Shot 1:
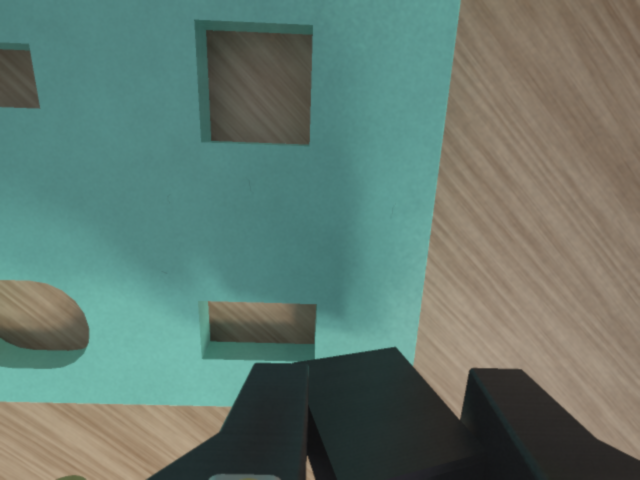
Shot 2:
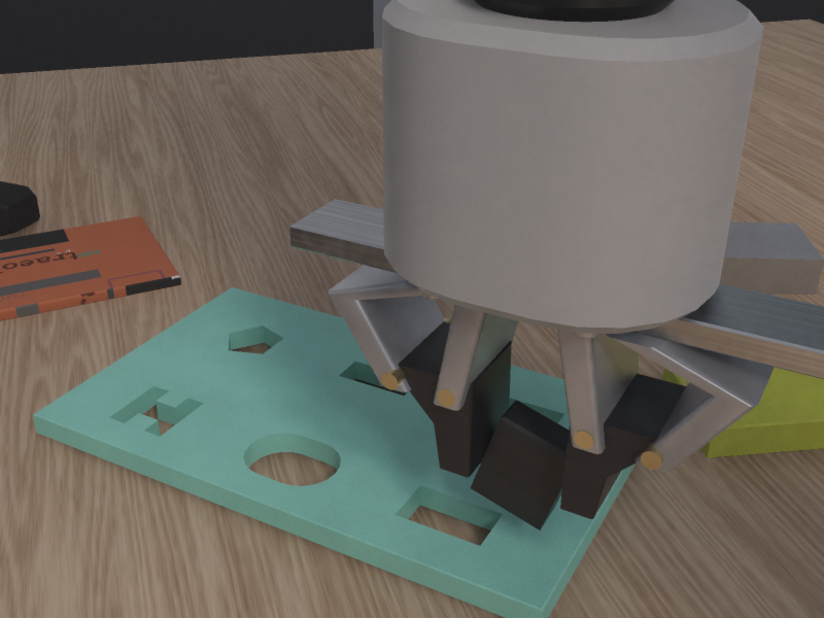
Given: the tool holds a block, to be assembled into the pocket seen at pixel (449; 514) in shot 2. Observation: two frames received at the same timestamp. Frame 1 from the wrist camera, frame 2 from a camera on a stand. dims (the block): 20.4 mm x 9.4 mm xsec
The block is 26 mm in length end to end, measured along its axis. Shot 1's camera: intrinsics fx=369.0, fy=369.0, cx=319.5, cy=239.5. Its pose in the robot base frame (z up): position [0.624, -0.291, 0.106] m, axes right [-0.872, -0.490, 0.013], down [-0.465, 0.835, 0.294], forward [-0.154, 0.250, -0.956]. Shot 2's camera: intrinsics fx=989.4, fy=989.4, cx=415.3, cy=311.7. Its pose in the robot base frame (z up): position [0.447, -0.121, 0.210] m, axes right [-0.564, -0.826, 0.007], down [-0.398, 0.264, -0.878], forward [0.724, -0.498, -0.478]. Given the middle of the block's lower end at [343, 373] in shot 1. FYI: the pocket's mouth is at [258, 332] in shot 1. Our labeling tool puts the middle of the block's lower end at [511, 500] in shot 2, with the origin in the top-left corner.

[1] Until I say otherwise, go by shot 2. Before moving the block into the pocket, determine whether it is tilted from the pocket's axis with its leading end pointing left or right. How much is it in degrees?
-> left, 15 degrees

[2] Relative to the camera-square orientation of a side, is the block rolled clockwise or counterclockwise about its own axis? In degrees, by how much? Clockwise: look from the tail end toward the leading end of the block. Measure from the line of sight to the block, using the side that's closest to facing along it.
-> clockwise, 7 degrees

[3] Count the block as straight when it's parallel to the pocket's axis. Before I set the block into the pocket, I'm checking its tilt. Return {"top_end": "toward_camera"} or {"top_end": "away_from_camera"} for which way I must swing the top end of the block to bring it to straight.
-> {"top_end": "away_from_camera"}

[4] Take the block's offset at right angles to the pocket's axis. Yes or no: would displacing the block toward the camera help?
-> No

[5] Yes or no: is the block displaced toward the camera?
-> Yes
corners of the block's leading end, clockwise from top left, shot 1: [294, 363], [390, 348], [386, 382], [294, 400]
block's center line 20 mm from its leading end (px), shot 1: [394, 462]
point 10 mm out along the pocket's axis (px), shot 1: [250, 359]
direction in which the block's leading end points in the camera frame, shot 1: [-0.30, -0.29, 0.91]
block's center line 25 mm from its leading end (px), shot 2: [543, 431]
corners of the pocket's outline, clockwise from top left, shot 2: [420, 485], [502, 514], [480, 546], [395, 514]
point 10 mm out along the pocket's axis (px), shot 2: [449, 485]
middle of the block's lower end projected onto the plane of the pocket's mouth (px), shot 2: [508, 537]
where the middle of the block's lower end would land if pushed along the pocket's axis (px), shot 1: [339, 337]
